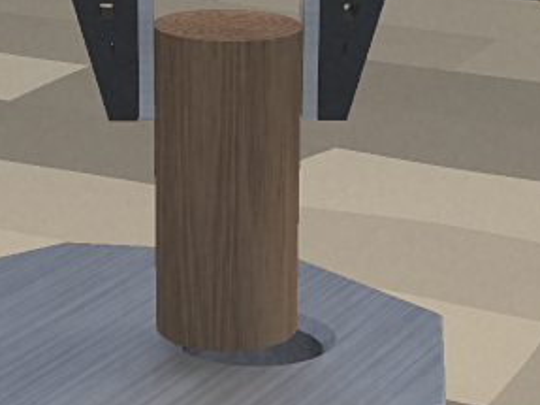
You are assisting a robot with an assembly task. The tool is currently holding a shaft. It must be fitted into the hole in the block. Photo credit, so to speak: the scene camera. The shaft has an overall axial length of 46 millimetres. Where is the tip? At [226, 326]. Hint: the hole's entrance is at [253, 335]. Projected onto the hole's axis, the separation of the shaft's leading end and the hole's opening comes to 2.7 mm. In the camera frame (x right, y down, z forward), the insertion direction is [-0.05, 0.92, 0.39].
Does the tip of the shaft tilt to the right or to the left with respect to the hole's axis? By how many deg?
Right, 1 deg
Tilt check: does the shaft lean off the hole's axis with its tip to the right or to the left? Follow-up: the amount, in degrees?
Right, 1 deg
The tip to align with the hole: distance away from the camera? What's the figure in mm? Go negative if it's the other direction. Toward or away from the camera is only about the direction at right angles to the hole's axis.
3.3
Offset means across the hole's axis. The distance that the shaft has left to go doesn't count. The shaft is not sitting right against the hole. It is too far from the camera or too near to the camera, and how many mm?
Too near to the camera, by 3.3 mm.
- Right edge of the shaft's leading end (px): [296, 327]
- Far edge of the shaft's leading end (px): [227, 302]
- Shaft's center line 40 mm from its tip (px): [227, 66]
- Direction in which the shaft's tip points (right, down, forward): [-0.03, 0.92, 0.39]
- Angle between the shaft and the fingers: 0 deg
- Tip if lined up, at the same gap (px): [253, 319]
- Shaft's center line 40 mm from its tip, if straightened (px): [232, 66]
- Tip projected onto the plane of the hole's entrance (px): [226, 342]
